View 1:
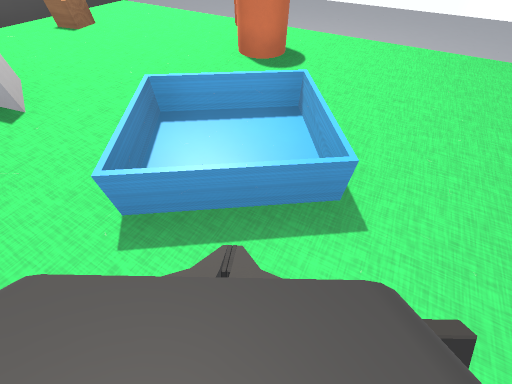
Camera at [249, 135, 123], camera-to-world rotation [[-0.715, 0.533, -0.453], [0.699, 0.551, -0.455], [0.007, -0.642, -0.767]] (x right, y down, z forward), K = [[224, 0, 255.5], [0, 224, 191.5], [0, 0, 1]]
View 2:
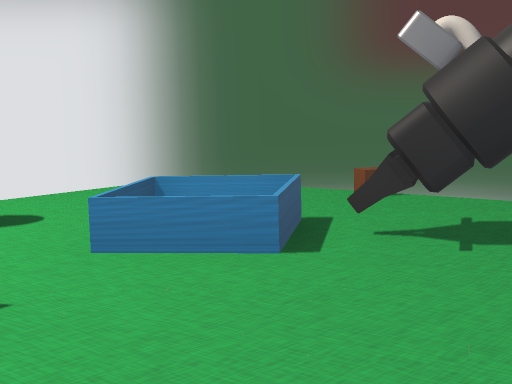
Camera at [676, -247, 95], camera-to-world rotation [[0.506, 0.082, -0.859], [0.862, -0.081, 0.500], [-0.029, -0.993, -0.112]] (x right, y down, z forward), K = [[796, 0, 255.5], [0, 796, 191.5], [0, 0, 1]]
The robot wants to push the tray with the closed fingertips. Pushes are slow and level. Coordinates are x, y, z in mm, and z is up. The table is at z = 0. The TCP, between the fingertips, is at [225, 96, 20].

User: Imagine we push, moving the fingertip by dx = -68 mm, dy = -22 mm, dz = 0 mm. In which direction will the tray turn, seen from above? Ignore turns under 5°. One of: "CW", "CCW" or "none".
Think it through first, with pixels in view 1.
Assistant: The push goes from [232, 257] to [289, 165].
In view 1, it goes mostly up.
The center of mass is at [231, 136]. Projected to the push's height, it's at [230, 127].
The push's line passes right of the center of mass.
Pushing up, right of the center of mass, turns it counterclockwise.
Answer: CCW
